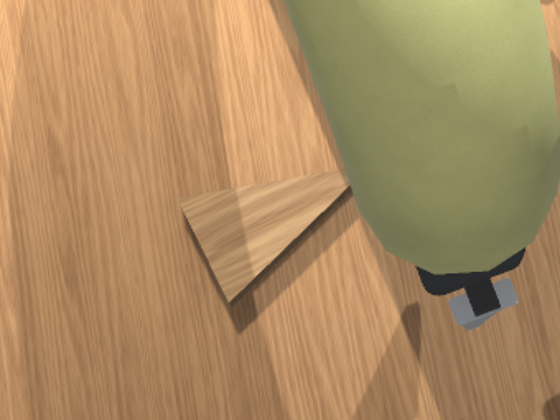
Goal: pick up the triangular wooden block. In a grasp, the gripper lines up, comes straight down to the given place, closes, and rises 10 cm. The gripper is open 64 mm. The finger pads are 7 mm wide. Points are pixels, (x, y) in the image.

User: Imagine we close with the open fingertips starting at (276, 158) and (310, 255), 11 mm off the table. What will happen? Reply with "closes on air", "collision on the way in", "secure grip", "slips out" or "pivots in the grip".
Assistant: secure grip
